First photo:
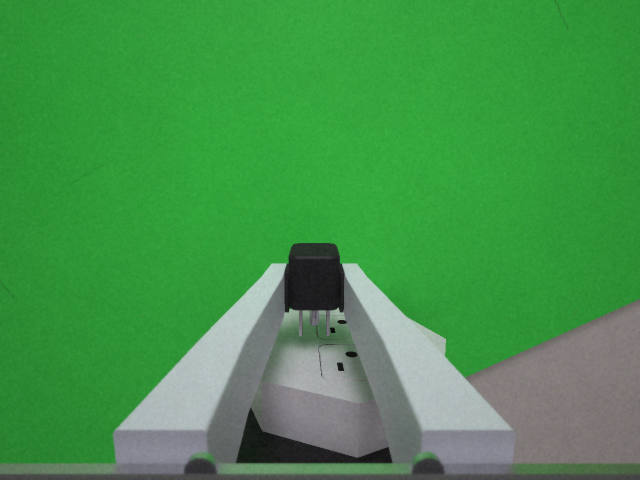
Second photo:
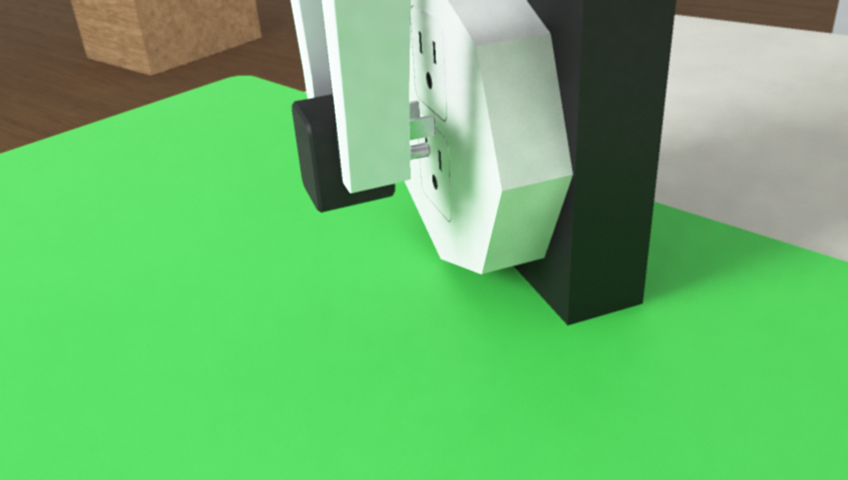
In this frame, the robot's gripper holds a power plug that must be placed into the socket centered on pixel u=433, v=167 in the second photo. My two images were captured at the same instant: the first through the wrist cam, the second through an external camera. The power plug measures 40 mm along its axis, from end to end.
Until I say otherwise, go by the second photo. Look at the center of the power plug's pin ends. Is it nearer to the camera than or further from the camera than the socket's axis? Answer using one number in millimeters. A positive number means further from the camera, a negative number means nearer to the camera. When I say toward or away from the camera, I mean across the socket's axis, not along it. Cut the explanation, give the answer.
-24.4

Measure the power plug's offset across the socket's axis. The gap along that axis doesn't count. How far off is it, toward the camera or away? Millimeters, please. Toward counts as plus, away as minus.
+24.4 mm

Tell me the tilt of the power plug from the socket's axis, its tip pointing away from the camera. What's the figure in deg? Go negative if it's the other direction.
1
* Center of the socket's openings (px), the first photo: (343, 326)
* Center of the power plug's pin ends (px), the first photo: (314, 329)
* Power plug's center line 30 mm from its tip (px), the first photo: (314, 269)
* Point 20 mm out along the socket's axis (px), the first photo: (344, 291)
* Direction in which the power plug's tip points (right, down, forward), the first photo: [0.00, 0.98, 0.18]
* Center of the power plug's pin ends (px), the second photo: (427, 132)
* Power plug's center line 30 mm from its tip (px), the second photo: (336, 151)
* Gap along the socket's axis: 7.7 mm
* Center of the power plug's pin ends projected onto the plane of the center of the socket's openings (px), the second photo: (449, 127)
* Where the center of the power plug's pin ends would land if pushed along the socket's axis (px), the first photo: (314, 344)

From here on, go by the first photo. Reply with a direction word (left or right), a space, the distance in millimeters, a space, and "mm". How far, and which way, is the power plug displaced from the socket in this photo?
left 15.0 mm

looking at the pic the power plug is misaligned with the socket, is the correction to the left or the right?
to the right
